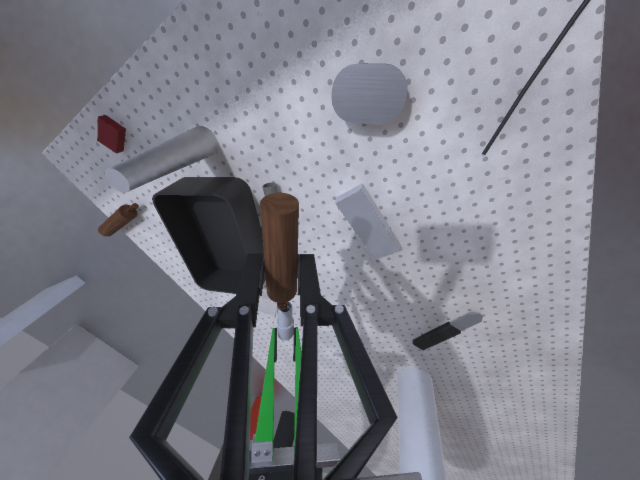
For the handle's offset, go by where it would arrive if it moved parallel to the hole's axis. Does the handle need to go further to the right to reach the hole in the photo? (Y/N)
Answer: Y

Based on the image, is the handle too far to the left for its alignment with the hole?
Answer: Yes

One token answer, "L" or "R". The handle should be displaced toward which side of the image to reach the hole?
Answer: R
